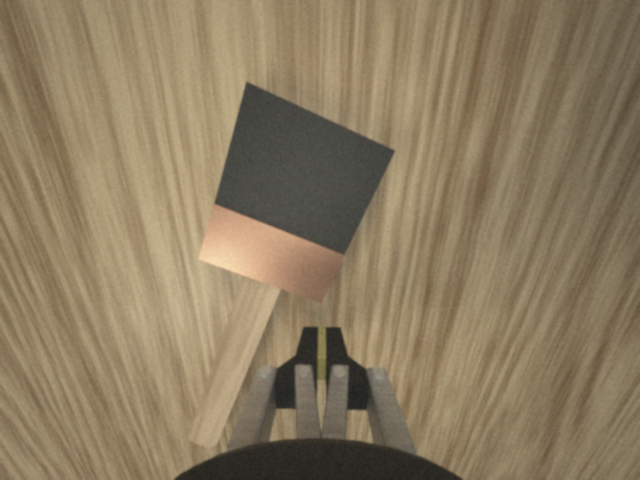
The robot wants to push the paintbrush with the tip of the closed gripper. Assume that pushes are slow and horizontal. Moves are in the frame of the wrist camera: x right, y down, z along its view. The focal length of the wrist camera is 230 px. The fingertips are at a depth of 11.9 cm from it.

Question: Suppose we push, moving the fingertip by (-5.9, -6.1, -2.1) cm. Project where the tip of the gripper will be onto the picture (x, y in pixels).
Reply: (185, 215)

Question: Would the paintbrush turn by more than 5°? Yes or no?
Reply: Yes

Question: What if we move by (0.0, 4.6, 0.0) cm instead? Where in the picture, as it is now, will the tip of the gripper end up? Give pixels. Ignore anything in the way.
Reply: (321, 426)

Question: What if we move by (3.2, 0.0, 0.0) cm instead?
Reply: (384, 337)

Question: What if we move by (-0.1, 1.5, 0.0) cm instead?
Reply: (320, 366)

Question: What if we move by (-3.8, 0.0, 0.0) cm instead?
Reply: (248, 337)
